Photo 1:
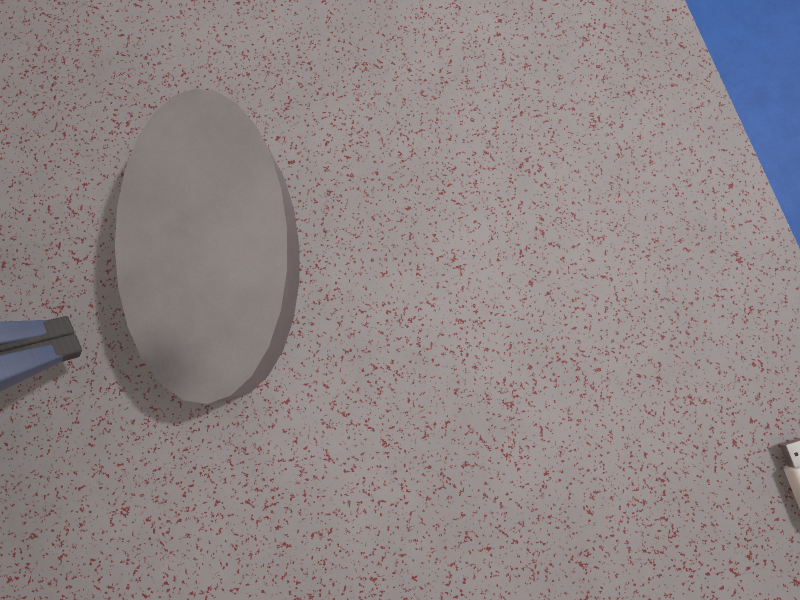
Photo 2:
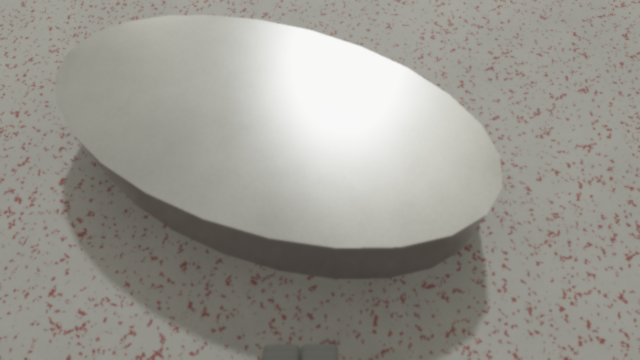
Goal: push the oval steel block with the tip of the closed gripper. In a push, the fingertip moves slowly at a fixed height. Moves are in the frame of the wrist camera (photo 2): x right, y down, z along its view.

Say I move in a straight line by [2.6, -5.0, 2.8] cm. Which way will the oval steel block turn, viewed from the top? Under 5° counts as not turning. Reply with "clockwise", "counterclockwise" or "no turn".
counterclockwise

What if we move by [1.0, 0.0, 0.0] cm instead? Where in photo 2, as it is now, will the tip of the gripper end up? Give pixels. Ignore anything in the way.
[338, 359]
